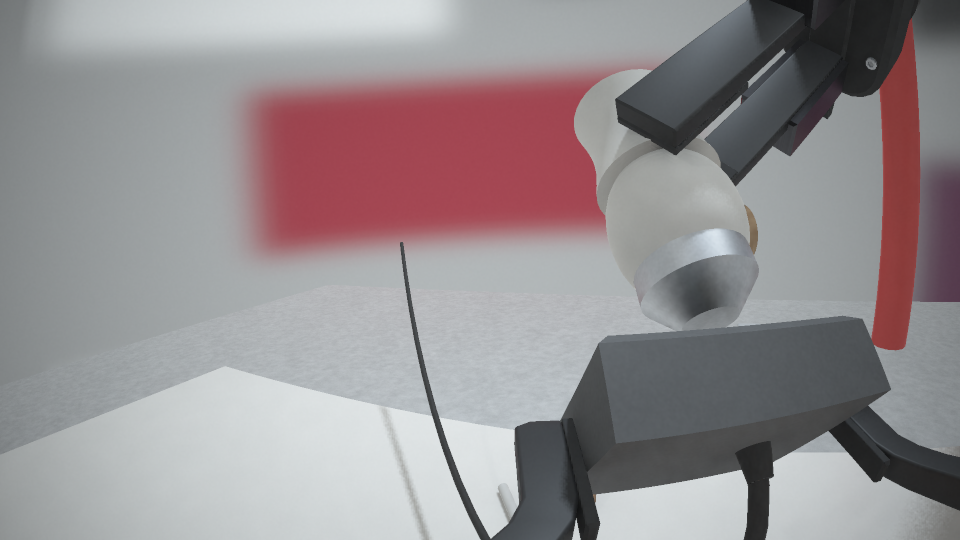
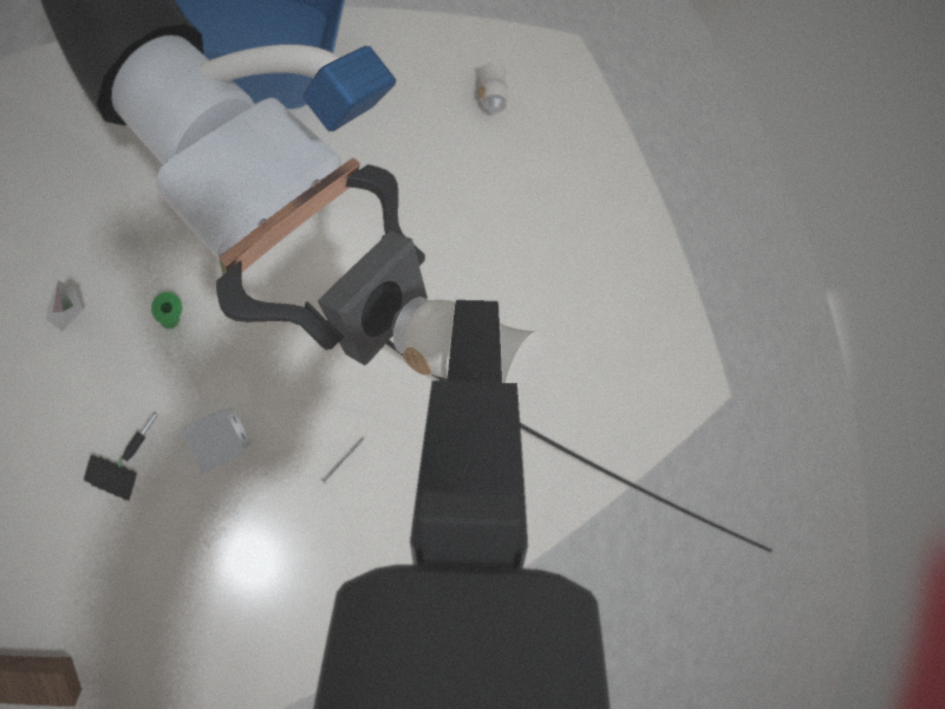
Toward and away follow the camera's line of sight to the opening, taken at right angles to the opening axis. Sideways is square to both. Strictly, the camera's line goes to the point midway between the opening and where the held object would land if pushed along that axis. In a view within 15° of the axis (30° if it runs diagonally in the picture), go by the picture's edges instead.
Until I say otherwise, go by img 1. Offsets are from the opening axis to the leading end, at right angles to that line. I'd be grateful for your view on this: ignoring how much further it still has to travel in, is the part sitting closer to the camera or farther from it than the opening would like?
farther

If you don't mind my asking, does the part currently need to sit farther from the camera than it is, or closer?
closer

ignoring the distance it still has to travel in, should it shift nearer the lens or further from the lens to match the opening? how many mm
nearer the lens, 1.9 mm

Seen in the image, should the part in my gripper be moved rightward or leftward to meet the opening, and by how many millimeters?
Rightward, 1.1 mm

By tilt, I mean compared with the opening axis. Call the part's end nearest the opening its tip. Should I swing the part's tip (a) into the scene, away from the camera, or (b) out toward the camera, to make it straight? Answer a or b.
b
